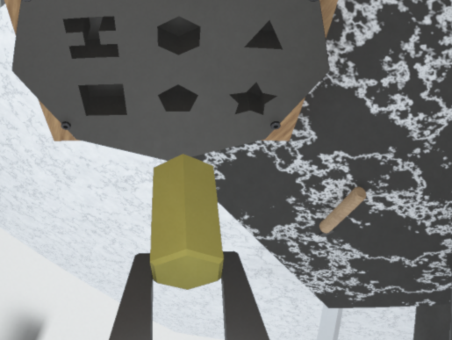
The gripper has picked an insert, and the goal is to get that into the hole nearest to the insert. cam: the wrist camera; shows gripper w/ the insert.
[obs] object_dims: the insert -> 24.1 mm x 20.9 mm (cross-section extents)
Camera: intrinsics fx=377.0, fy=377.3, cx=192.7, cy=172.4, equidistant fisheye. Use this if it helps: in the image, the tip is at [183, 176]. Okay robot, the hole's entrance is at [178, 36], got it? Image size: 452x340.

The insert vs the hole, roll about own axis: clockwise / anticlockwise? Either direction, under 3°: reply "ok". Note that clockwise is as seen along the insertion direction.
ok
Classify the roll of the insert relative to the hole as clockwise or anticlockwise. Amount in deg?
anticlockwise, 2°
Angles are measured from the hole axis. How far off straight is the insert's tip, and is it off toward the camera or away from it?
10°, away from the camera
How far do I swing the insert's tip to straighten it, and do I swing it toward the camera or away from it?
10°, toward the camera
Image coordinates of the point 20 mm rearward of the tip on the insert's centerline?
[185, 220]
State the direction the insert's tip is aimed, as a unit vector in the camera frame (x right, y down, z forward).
[-0.04, -0.72, 0.69]
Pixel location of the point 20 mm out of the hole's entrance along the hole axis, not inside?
[178, 60]
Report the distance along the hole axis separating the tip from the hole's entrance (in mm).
84.4 mm
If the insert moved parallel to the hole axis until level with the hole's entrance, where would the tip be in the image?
[181, 36]
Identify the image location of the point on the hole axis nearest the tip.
[179, 176]
